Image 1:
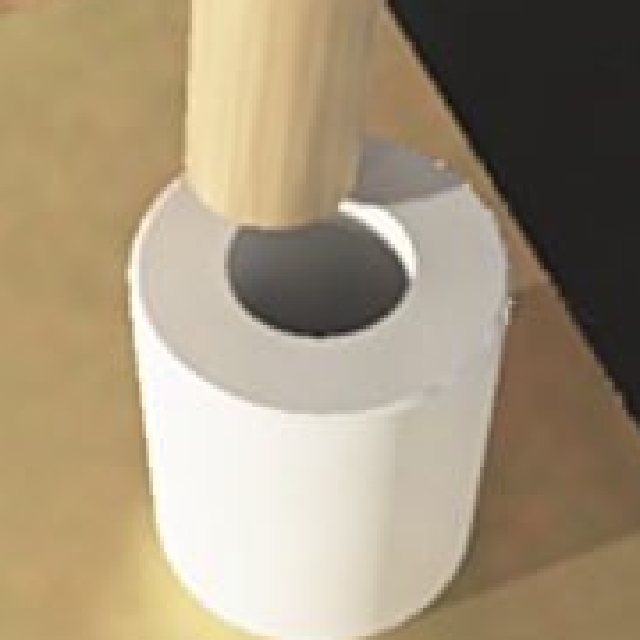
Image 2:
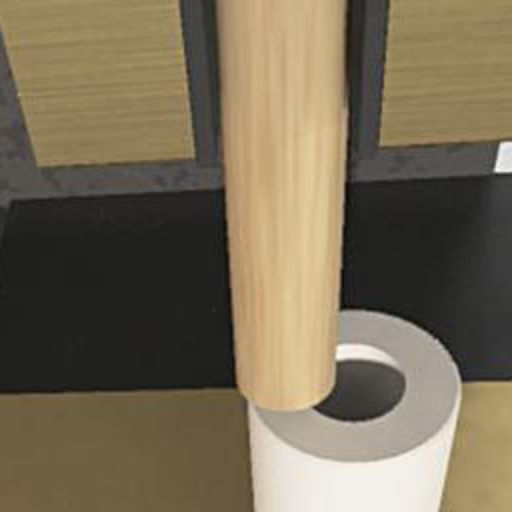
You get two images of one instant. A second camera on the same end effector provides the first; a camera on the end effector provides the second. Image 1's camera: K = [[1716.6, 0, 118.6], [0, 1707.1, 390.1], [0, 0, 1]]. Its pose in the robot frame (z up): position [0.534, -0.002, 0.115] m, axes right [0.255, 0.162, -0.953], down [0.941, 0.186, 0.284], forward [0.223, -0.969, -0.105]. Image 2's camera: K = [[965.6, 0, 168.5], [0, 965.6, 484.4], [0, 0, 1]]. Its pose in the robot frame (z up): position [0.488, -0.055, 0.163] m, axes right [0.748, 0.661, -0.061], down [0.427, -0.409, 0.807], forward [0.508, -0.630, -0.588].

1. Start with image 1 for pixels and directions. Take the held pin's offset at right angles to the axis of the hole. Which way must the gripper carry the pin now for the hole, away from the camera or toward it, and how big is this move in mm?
Toward the camera, 6.7 mm.

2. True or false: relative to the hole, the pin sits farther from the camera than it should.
True

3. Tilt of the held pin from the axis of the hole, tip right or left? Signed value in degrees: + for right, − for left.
-4.5

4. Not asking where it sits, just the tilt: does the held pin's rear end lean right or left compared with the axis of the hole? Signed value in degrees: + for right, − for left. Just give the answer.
4.5
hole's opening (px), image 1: (319, 263)
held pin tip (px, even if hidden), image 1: (269, 178)
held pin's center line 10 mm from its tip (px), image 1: (281, 62)
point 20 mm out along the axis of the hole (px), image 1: (324, 23)
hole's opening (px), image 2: (352, 382)
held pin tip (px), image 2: (285, 385)
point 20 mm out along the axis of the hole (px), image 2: (361, 239)
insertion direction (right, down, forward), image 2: [0.11, 0.59, 0.80]
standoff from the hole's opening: 0.5 mm
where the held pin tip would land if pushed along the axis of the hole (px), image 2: (285, 388)
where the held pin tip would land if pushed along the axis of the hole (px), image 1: (269, 183)

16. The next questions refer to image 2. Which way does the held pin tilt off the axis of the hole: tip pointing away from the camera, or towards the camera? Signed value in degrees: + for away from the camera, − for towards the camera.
-4.6

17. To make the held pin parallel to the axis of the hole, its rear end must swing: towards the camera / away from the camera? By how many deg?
towards, 4.6°
